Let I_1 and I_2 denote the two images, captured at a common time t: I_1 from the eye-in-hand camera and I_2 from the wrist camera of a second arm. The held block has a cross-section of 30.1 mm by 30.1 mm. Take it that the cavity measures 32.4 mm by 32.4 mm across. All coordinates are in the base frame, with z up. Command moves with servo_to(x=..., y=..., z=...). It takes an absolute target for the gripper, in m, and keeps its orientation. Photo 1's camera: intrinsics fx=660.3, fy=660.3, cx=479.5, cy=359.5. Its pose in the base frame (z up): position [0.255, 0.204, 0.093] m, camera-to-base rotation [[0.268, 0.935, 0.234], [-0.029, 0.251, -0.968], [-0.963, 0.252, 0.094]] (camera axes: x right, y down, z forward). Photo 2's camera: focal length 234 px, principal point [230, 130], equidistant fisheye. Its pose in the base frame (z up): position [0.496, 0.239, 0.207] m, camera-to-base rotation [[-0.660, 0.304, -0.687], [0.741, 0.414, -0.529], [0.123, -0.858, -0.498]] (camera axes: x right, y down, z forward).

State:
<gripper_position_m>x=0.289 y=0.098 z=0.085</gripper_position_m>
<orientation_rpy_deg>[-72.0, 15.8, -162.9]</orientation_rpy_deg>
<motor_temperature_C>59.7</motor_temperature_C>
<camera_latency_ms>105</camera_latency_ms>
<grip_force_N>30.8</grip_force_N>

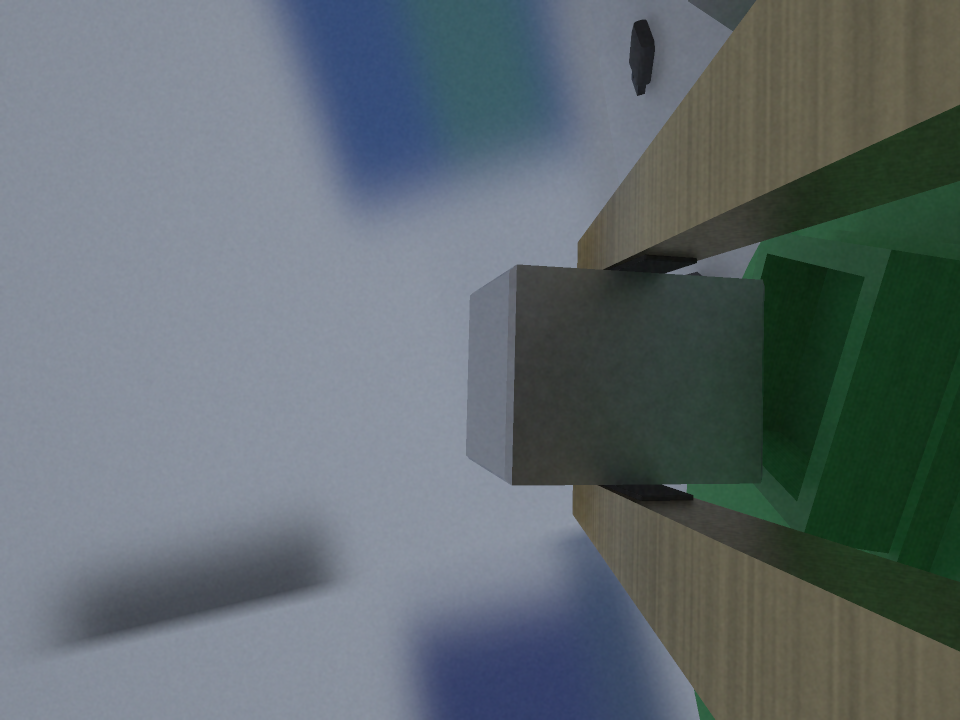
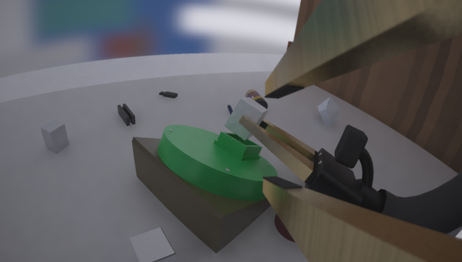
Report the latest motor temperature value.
59.7 C
